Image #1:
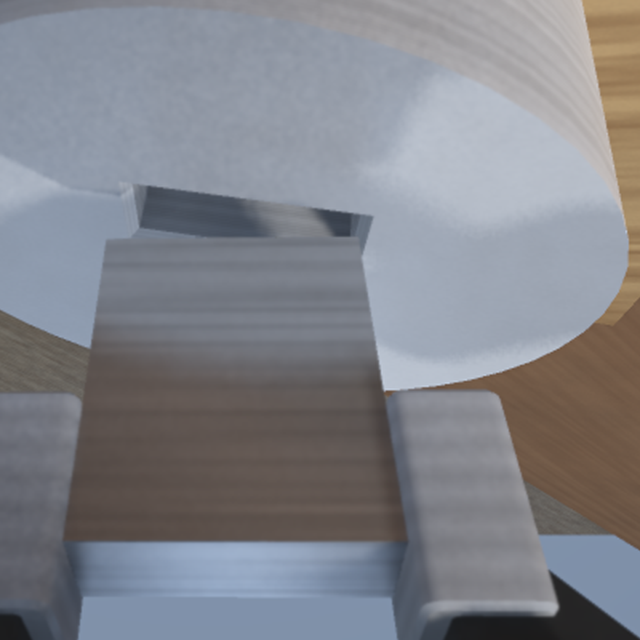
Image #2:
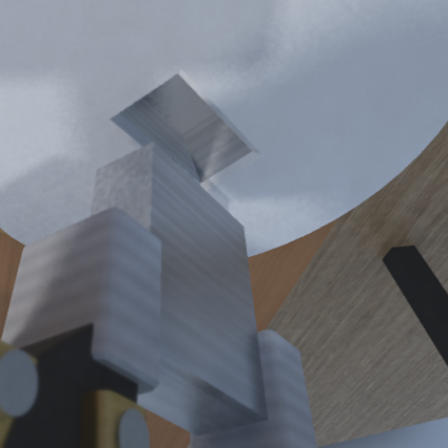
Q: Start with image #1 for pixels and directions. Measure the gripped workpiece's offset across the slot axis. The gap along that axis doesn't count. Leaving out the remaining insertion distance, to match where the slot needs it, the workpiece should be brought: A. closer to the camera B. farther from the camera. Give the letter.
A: B

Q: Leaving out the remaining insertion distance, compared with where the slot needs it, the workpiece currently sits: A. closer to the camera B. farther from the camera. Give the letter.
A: A

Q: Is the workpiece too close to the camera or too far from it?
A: Too close

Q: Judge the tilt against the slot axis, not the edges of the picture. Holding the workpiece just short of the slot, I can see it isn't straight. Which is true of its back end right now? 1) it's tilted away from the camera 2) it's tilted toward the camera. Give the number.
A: 2

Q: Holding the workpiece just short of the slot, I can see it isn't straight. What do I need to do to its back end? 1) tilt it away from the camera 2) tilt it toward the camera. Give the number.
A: 1

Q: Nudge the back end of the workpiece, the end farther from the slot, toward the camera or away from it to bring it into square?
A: Away from it

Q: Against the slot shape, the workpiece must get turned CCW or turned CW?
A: CW

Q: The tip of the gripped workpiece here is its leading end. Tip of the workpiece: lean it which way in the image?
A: Right
